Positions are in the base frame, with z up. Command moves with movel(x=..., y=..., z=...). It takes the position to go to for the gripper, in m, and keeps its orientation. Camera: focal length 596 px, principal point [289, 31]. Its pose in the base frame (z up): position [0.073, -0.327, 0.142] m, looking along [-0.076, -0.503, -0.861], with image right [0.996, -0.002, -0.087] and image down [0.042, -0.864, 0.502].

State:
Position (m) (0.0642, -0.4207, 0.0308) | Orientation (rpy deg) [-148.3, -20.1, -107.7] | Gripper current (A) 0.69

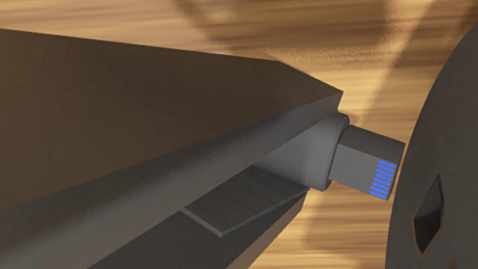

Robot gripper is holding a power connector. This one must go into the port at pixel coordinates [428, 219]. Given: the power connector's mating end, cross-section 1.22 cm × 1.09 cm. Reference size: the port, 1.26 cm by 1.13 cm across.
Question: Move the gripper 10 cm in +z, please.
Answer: movel(x=0.0642, y=-0.4207, z=0.1308)
